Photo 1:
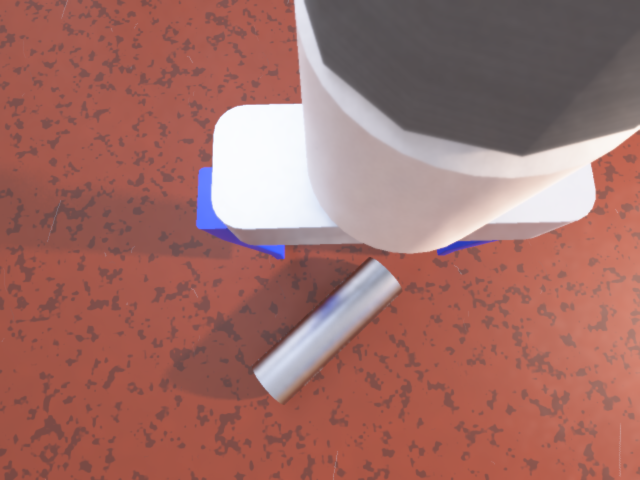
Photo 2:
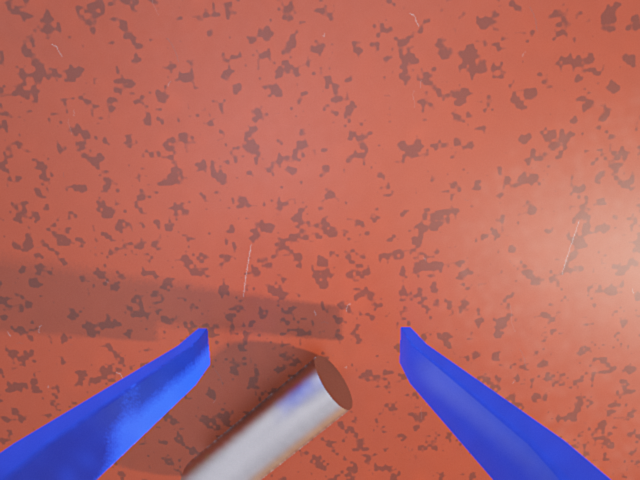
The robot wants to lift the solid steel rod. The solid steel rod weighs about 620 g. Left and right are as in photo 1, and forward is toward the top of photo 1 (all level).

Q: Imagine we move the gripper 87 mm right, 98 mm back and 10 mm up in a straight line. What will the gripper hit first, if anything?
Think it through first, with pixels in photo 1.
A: Path of the gripper's tip: (360, 241) to (512, 399)
Height above the table: 18 mm to 28 mm
After 39 mm, a finger hits the solid steel rod at (322, 302).
Answer: The solid steel rod
